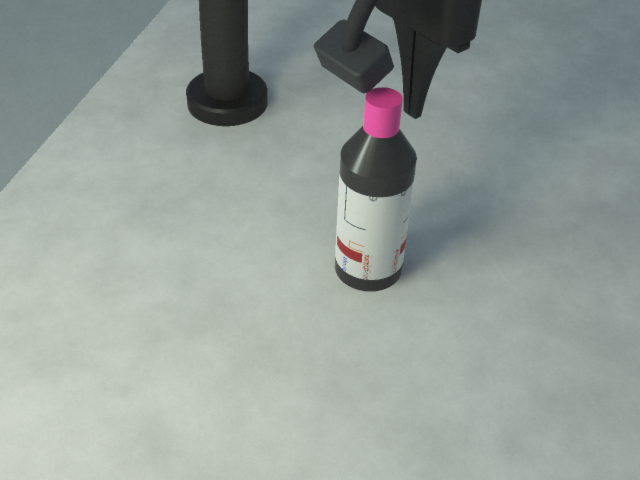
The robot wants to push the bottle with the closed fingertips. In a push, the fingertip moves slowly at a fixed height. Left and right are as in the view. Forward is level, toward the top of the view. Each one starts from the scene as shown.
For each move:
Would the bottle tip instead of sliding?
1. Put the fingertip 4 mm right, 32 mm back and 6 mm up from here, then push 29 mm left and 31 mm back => Yes
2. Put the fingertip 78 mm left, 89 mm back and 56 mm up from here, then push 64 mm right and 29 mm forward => Yes
